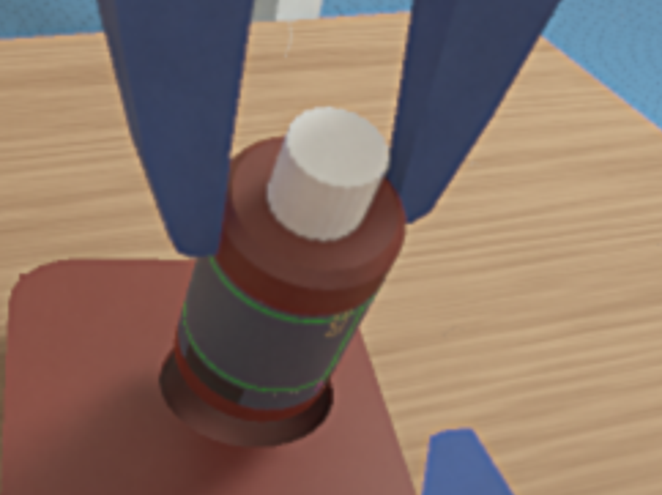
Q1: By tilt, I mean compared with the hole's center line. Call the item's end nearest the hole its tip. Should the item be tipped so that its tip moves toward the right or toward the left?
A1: Its tip should move toward the right.
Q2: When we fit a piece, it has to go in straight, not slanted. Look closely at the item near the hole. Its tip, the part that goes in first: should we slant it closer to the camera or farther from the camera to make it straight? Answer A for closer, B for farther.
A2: A
